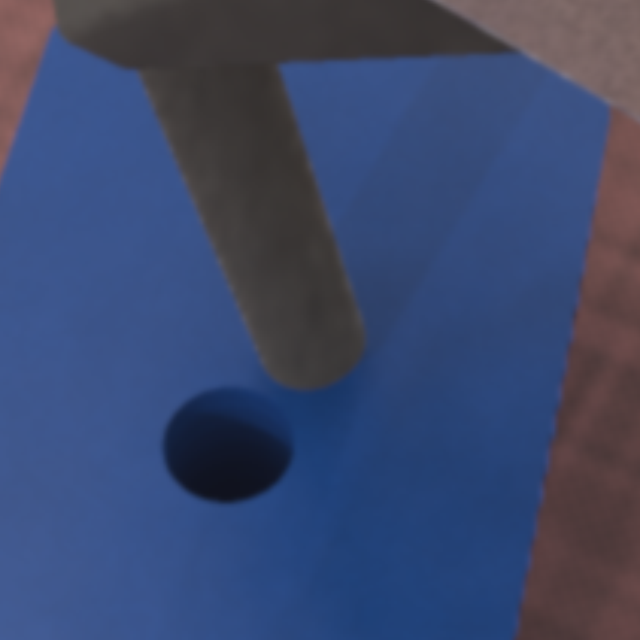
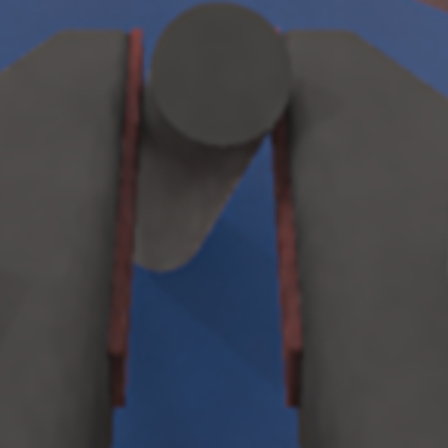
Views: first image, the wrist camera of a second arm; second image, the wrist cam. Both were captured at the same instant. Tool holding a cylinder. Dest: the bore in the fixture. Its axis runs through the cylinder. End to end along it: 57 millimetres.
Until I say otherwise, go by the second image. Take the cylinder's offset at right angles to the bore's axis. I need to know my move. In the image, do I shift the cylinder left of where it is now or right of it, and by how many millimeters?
Left of it, 6.6 mm
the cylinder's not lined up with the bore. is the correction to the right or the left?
to the left
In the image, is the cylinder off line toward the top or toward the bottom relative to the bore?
Toward the bottom
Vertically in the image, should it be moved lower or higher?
Higher
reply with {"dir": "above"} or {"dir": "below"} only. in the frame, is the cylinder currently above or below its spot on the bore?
{"dir": "below"}
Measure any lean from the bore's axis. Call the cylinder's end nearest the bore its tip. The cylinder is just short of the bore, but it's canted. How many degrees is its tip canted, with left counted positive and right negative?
+4°
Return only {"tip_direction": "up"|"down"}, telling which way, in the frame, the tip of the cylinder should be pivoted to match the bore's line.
{"tip_direction": "up"}
